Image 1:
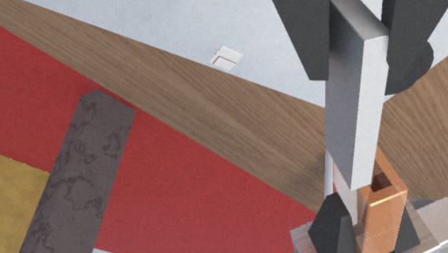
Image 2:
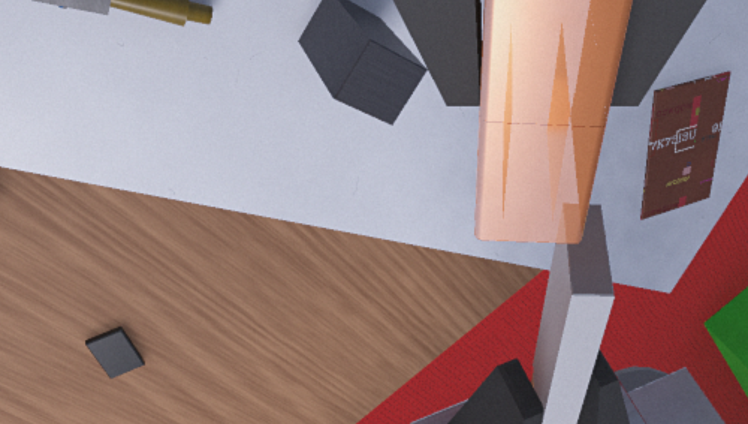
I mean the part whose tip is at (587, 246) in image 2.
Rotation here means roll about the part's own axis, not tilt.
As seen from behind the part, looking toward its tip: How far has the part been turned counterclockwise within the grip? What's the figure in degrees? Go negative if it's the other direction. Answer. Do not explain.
25
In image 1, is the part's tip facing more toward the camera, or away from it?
Away
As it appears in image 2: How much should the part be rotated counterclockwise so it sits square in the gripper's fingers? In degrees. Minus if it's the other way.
25
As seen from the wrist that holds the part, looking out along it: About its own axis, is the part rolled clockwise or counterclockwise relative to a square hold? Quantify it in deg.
25 degrees counterclockwise
